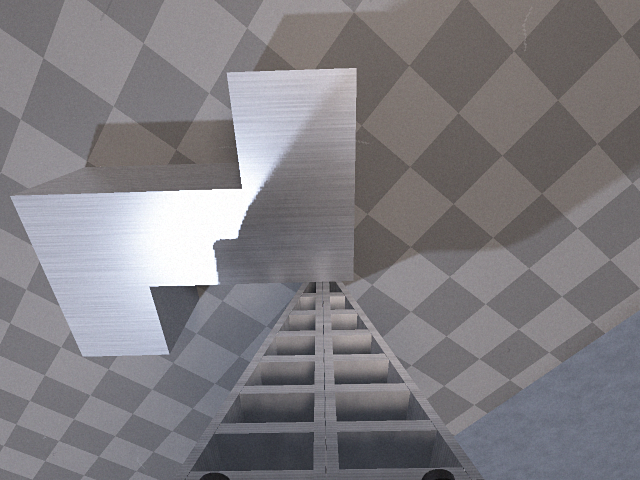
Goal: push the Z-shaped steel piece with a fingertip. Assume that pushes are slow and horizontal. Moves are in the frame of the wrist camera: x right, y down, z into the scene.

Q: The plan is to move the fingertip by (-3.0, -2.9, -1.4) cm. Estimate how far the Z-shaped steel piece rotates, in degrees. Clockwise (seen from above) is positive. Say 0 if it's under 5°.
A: -13

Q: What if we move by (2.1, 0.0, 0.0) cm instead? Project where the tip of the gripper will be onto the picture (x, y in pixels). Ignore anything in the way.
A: (374, 286)
